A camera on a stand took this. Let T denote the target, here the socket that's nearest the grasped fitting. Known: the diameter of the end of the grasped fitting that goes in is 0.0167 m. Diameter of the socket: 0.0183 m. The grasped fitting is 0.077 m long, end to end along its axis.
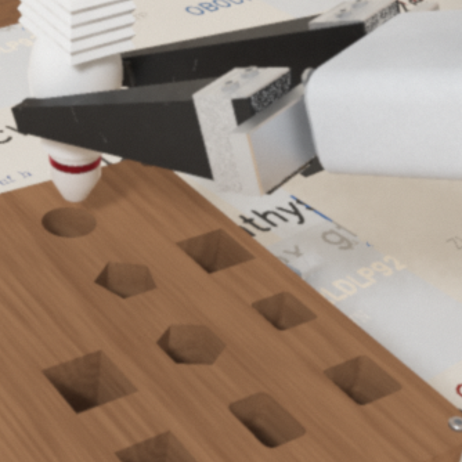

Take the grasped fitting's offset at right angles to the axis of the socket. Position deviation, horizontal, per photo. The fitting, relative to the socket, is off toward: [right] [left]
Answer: Right

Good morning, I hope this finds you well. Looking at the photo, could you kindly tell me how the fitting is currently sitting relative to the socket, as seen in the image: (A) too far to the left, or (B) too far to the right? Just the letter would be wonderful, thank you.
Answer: B

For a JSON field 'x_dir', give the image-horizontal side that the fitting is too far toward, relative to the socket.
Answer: right

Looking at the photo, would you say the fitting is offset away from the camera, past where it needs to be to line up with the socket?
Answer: No

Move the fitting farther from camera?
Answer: Yes

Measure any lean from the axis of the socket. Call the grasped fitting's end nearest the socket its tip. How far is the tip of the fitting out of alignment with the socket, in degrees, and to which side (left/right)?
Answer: 2 degrees, right

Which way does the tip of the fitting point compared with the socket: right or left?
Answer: Right

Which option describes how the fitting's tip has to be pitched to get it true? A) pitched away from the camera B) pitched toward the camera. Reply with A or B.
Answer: B
